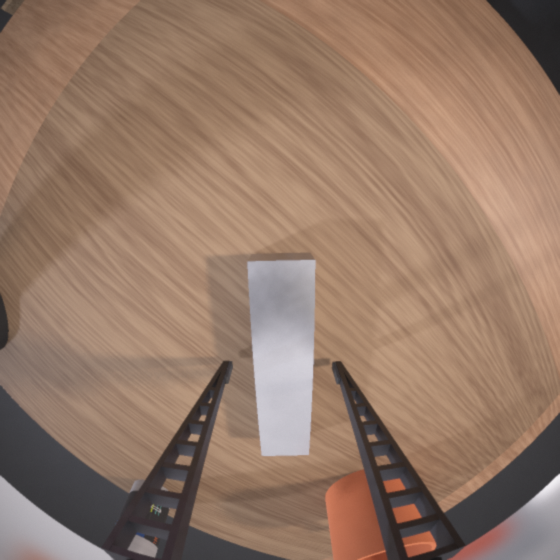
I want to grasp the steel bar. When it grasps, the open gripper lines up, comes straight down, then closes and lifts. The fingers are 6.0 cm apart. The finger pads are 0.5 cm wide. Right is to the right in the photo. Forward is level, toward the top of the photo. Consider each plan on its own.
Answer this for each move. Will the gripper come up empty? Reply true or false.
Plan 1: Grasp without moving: false
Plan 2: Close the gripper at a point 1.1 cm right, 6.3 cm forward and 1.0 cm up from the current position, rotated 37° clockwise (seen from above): true
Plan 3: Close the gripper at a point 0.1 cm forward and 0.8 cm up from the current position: false
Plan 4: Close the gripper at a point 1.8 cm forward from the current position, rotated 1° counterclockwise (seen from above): false
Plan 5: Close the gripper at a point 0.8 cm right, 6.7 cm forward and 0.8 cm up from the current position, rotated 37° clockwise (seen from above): true
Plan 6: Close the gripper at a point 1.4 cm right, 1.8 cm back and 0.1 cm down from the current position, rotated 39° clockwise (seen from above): true
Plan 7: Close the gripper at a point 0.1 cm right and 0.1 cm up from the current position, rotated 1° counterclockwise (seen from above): false
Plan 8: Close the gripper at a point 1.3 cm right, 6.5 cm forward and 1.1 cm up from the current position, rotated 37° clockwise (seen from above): true
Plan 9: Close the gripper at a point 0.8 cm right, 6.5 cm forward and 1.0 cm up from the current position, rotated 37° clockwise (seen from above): true
